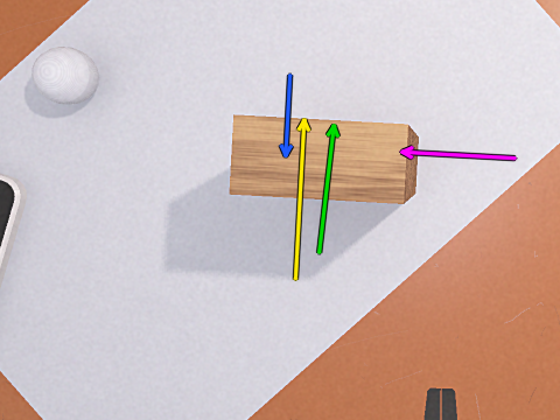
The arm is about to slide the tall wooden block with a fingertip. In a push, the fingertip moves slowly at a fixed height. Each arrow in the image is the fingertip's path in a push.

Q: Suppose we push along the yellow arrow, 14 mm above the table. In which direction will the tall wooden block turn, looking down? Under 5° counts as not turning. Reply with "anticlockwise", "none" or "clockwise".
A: clockwise
